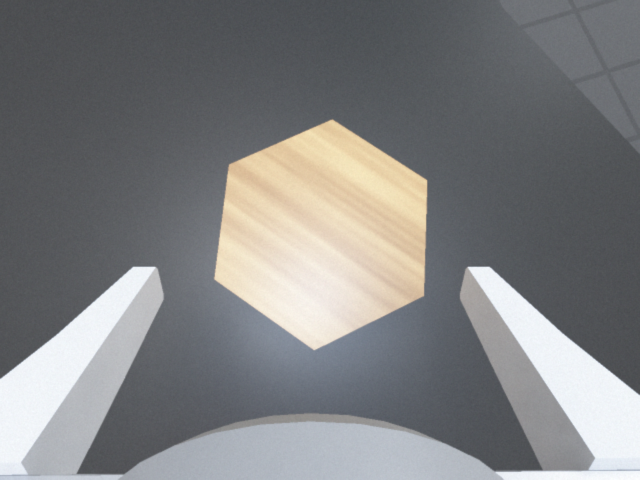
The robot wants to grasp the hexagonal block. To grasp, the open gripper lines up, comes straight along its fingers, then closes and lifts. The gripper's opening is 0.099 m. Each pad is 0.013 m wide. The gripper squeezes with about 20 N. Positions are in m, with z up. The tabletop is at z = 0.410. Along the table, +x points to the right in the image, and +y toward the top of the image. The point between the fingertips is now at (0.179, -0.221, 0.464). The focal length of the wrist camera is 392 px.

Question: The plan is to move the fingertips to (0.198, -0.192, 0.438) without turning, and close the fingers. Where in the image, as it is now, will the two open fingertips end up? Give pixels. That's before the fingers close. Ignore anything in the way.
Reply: (238, 216) and (481, 217)

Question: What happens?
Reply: A finger hits the hexagonal block on the way in.
